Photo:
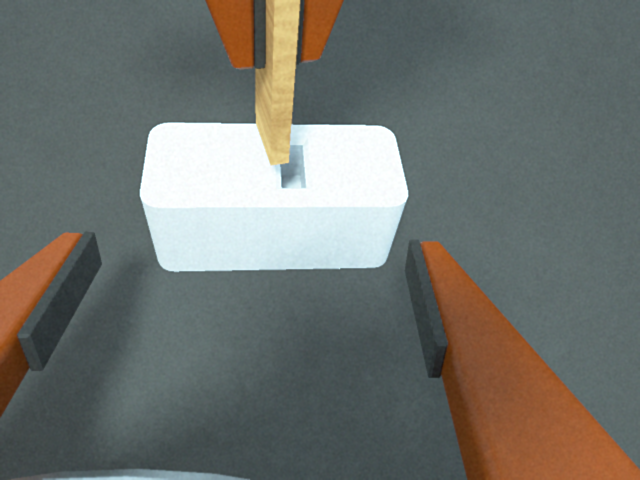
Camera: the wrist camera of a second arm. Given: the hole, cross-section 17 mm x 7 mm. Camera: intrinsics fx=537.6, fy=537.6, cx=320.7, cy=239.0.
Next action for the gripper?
Swing the held part's tail end 3° further from the camera, pivoting on its tip. Roll it 14° clockwise, as seen from its tail end. Move the held part 5.9 mm to the right. Then push it straight in.
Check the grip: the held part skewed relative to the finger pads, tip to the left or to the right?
right
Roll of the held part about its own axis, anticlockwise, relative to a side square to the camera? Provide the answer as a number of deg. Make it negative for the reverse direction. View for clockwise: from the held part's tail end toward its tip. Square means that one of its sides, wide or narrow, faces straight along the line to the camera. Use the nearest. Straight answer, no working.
16
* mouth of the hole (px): (292,162)
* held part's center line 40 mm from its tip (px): (275,10)
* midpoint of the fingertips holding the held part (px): (272,56)
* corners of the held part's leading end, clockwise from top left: (255,125), (273,122), (288,163), (270,166)
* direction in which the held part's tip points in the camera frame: [-0.10, 0.54, 0.83]
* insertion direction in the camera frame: [-0.09, 0.59, 0.80]
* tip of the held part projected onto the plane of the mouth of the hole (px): (271,162)
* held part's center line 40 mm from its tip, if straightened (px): (275,4)
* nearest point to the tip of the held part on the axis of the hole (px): (293,143)
